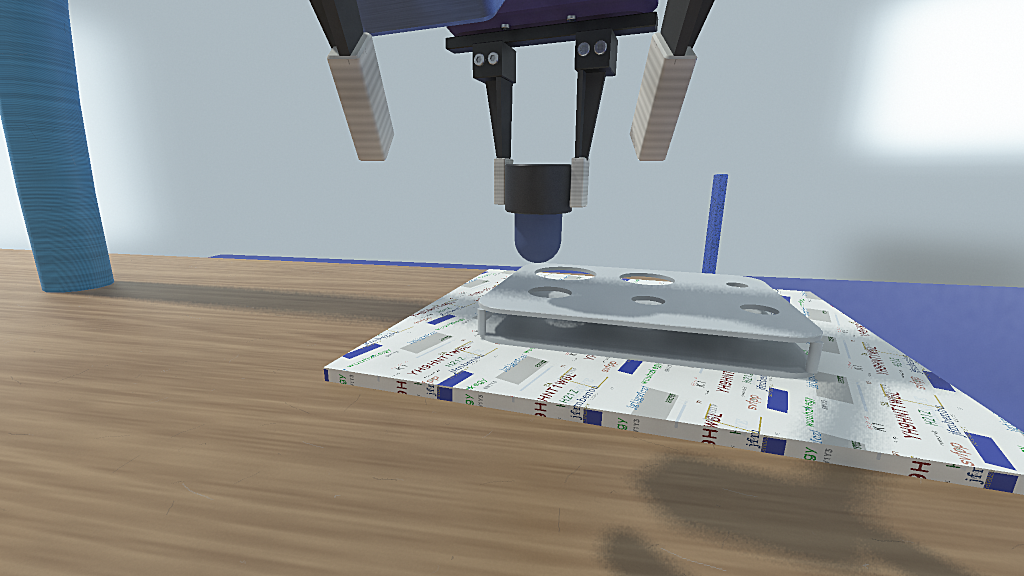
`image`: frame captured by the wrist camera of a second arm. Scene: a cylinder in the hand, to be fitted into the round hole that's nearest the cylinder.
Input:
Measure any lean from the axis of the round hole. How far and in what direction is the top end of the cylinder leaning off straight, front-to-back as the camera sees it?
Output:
2° toward the camera
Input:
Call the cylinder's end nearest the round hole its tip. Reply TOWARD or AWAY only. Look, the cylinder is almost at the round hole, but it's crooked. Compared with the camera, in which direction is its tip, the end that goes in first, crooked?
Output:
AWAY
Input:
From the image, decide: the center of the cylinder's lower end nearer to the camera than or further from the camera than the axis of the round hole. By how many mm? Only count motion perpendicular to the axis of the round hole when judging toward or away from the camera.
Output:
Hard to tell from this view: somewhere between 22.0 mm nearer and 11.0 mm nearer. I'd look again from closer, or from another side.
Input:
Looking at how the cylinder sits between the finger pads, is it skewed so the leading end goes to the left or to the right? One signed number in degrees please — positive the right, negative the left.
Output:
0
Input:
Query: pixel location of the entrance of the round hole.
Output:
(550, 292)
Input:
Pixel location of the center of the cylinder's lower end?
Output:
(537, 262)
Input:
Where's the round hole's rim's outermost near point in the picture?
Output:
(550, 297)
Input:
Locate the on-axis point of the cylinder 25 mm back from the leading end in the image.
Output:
(538, 219)
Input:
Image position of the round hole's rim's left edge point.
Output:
(528, 291)
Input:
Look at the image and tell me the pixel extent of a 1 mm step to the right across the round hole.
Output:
1.6
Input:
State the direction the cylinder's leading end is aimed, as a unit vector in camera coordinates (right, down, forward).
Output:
[0.00, 0.96, 0.29]
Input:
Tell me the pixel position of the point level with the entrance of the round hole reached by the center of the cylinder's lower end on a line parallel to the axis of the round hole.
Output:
(536, 299)
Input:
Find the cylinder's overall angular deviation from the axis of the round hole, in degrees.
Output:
2
